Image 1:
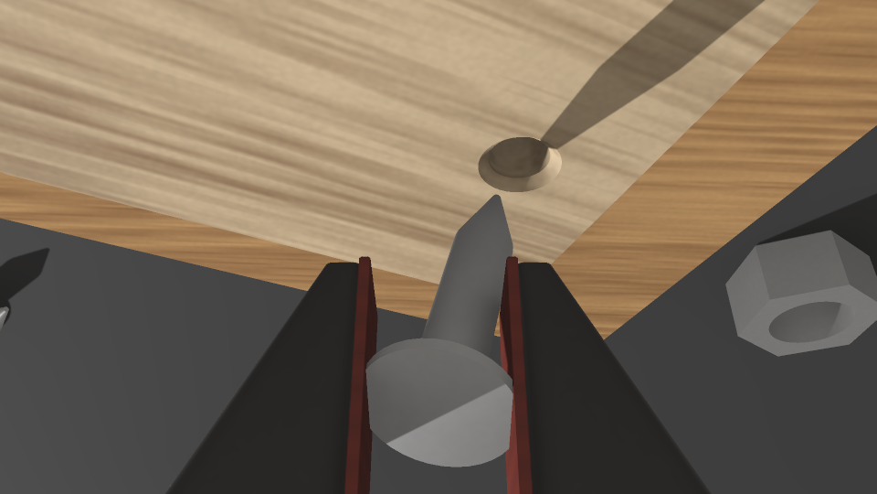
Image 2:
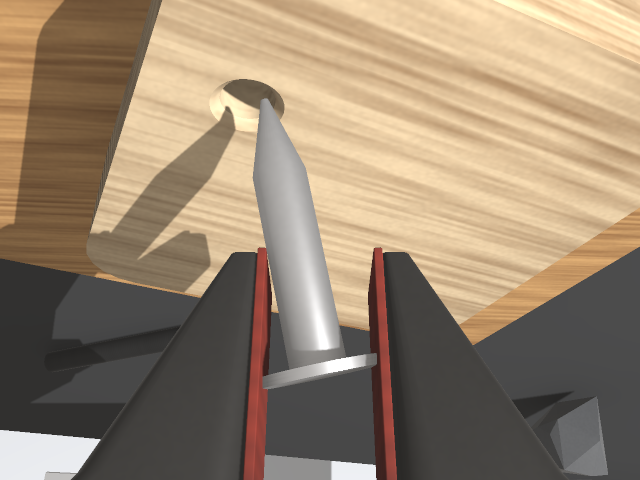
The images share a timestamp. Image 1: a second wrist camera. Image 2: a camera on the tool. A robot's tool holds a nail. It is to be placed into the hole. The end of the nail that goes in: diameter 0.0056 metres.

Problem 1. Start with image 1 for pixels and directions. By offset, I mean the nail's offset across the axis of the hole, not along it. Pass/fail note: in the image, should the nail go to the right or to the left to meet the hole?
To the right
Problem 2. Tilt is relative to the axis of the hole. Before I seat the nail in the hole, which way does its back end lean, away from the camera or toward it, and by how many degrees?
Toward the camera, by 19 degrees.
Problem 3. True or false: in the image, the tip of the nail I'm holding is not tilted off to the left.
True
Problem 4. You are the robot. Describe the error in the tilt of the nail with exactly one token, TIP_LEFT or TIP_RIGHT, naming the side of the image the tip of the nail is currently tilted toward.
TIP_RIGHT
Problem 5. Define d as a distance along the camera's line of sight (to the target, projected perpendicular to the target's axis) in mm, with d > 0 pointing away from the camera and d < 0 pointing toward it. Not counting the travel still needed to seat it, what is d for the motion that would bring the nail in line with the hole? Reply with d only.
-2.6
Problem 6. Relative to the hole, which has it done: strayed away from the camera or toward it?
away
